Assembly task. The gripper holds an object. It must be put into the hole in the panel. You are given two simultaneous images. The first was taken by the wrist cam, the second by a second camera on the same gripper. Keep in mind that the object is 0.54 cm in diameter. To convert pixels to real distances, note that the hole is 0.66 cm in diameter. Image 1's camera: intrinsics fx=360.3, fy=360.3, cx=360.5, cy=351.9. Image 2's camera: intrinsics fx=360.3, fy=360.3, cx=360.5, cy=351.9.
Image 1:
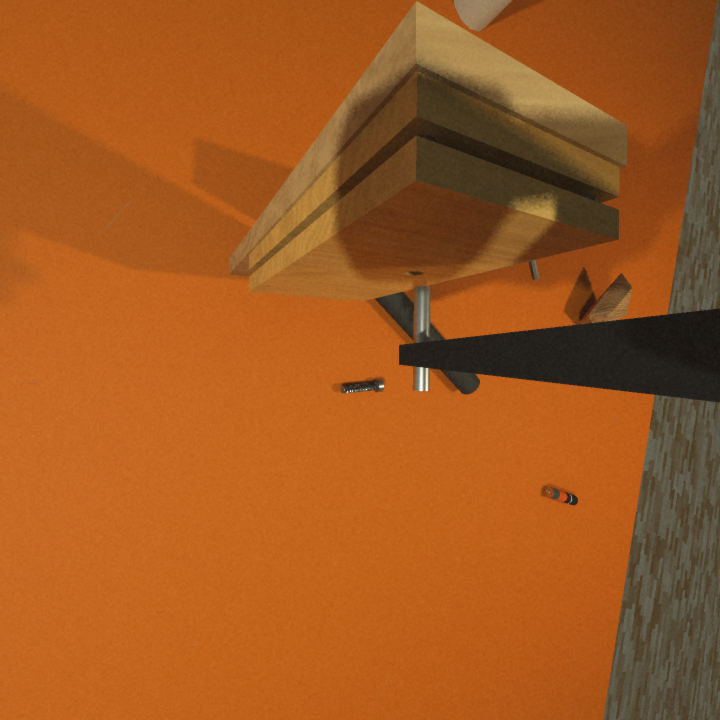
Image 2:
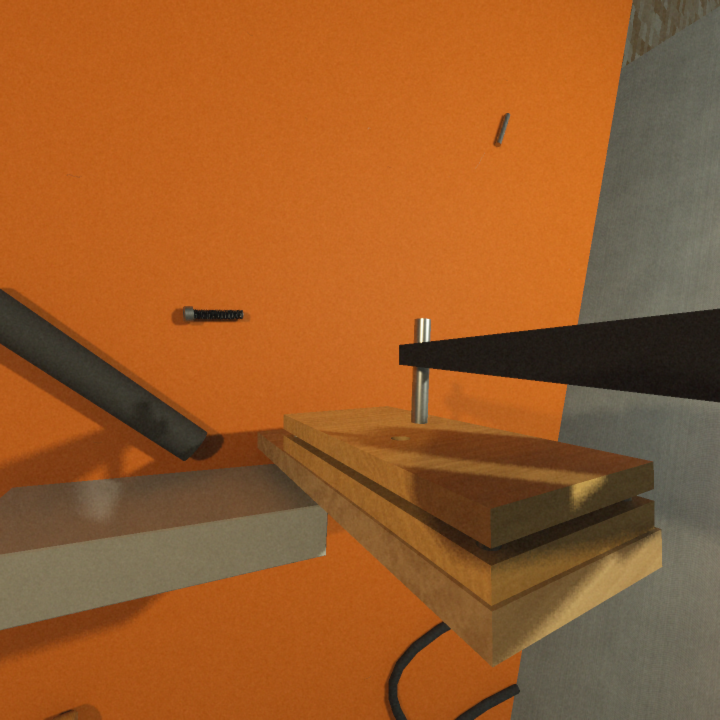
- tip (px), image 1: (422, 287)
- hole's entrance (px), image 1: (414, 273)
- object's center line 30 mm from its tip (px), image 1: (421, 379)
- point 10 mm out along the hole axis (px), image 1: (413, 301)
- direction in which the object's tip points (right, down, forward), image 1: [0.02, -1.00, 0.04]
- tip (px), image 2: (419, 422)
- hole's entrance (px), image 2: (400, 438)
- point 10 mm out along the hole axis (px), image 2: (400, 408)
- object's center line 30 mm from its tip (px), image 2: (422, 330)
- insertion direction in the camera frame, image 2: [0.00, 1.00, -0.02]
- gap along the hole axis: 6.4 mm
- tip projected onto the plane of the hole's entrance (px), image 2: (419, 441)
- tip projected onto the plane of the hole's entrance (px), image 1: (422, 268)
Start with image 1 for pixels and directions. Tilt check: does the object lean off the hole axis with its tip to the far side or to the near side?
far side
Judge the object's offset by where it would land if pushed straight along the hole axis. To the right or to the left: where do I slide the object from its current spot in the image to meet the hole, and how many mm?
To the left, 2.8 mm
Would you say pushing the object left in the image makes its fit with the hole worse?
No
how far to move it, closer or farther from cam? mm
farther, 7.2 mm
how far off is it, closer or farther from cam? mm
closer, 7.2 mm
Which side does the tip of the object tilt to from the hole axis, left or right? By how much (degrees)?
0 deg
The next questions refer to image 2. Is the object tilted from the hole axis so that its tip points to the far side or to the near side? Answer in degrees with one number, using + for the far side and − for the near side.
0
